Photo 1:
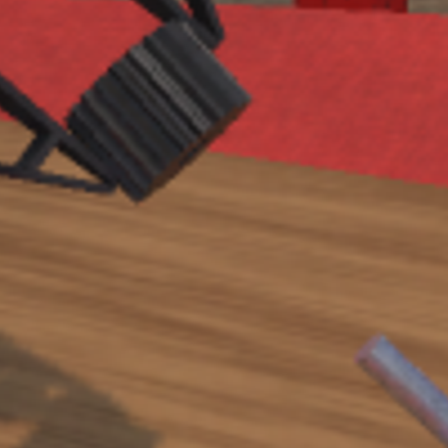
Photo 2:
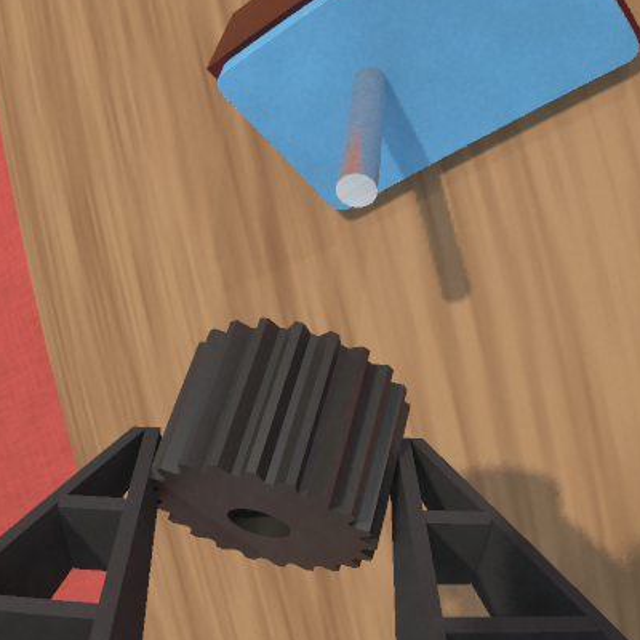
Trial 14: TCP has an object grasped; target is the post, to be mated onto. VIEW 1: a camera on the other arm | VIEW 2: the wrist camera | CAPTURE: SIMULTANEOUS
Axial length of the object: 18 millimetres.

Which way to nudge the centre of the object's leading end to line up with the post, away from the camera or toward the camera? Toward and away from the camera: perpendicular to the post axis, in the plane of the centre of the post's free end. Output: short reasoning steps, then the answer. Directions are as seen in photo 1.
Photo 1: leading end at (193, 151), post at (367, 347)
Photo 2: leading end at (301, 386), post at (356, 190)
Let g be the gap along the axis, d the offset away from photo 1's camera, and s the offset downward in photo 1
s ≈ -4.0 mm
In photo 1 it looks 41.9 mm out along the axis: 0.97 g + 0.24 d = 41.9
In photo 2 it looks 23.0 mm out along the axis: 0.59 g + 0.79 d + 0.18 s = 23.0
Solving: g = 43.9 mm, d = -2.7 mm
Answer: away

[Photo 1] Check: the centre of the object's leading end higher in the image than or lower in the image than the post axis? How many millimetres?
higher, 4.0 mm

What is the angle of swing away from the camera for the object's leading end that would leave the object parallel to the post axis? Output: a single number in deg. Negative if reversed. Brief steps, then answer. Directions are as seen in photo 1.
If it were straight, the object would be seen about 85° from end-on
It's seen about 95° from end-on
Its rear end leans 95 - 85 = 10° away from the camera, so its leading end points toward the camera
Answer: 10

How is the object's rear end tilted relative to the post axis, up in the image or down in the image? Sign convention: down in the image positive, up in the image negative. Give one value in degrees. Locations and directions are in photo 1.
-5
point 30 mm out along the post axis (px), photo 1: (237, 225)
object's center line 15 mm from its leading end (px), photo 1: (132, 82)
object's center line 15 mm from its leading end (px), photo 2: (265, 502)
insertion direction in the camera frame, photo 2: [0.13, -0.77, 0.62]
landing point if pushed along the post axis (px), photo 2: (337, 169)
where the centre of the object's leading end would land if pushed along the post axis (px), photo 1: (387, 332)
